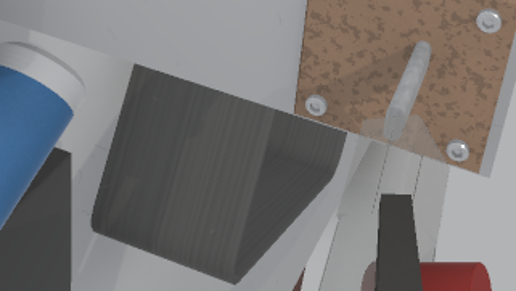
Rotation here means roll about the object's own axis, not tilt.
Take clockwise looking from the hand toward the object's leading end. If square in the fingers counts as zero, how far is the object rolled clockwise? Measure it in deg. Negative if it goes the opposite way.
-28
